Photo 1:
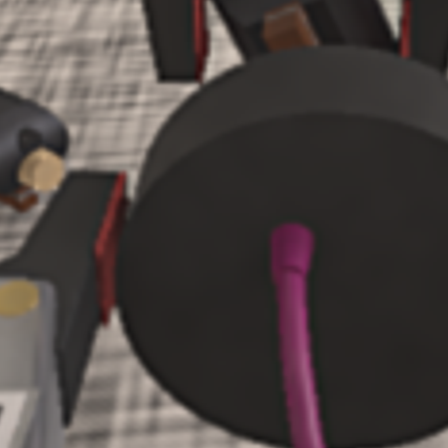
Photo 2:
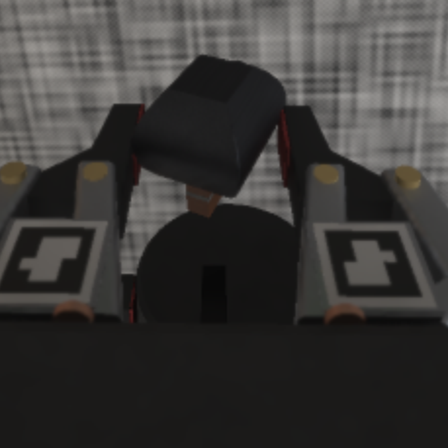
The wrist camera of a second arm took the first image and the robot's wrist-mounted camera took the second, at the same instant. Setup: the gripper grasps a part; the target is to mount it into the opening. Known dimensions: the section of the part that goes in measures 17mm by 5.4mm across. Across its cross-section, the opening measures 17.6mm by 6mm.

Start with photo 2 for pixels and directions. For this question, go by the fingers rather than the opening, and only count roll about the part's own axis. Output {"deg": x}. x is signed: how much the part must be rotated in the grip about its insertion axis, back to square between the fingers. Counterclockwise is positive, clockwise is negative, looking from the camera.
{"deg": 24}

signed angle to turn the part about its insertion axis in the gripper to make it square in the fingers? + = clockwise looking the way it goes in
-24°

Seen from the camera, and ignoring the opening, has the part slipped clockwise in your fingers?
Yes

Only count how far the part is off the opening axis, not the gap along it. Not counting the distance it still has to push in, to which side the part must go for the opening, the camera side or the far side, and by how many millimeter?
To the camera side, 4.9 mm.

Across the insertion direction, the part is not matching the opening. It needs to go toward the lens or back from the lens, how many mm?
Toward the lens, 4.9 mm.

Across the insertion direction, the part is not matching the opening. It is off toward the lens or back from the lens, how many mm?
Back from the lens, 4.9 mm.

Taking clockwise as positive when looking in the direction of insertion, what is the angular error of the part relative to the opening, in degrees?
24°

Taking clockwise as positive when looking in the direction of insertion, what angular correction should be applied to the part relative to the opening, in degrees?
-24°
